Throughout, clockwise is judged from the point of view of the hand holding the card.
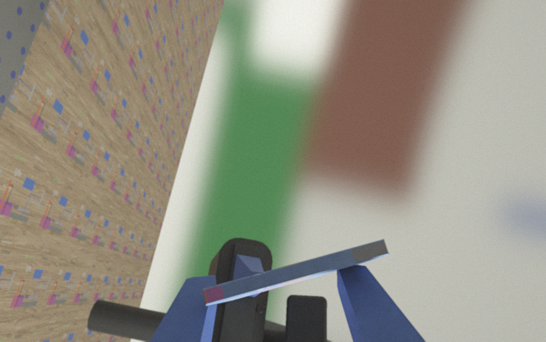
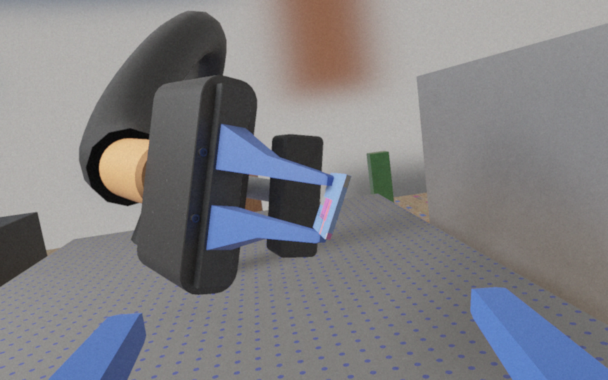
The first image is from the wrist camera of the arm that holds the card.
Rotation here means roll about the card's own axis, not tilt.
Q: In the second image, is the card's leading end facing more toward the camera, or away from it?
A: toward

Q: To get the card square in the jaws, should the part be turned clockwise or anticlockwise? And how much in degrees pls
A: clockwise, 11°

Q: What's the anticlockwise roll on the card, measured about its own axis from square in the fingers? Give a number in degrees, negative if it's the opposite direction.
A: 11
